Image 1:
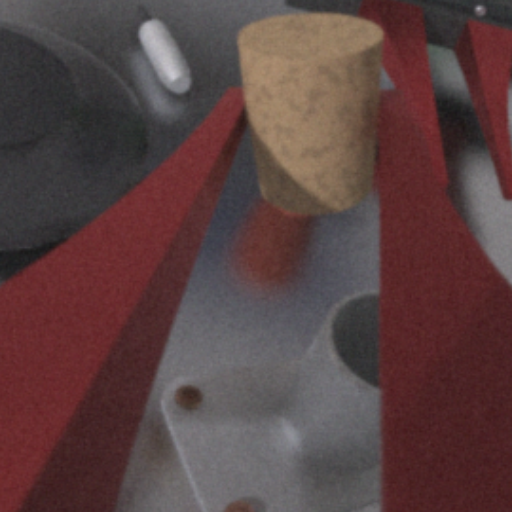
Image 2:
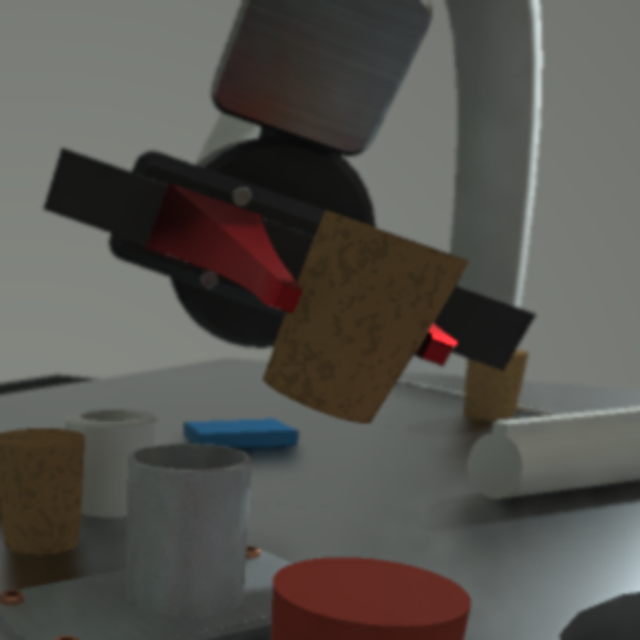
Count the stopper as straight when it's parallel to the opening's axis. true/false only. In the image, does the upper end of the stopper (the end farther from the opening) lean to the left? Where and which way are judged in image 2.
false
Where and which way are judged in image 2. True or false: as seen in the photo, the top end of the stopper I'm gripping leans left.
False
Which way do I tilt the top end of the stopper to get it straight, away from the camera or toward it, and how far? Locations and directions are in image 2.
Away from the camera, 4 degrees
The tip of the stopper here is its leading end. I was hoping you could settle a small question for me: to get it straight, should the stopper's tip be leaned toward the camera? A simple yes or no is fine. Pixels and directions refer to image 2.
Yes
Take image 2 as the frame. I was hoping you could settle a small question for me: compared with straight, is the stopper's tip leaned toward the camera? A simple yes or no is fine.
No
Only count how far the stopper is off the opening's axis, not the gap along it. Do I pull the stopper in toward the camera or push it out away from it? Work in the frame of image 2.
Push it out away from the camera, 17.5 mm.
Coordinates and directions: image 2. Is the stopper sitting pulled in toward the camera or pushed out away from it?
Pulled in toward the camera, 17.5 mm.
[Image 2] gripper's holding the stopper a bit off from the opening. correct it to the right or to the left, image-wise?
to the left
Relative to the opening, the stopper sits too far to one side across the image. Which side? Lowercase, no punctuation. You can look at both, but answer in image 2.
right
